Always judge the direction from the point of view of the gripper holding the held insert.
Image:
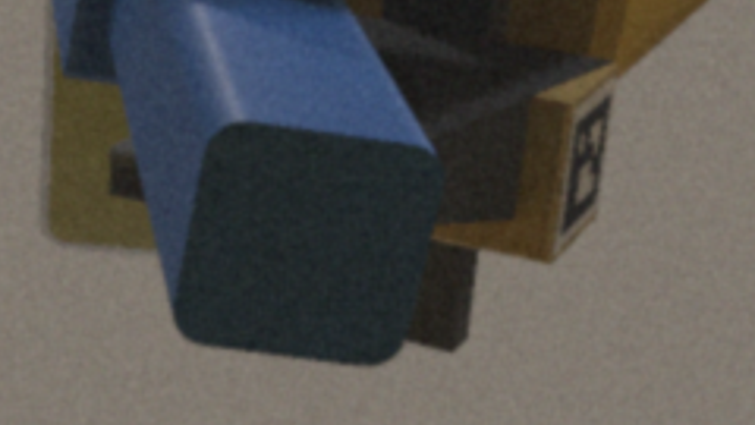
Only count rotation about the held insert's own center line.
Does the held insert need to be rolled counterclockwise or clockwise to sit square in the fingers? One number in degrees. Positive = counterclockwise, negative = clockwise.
-7
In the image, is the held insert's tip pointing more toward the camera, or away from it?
Toward
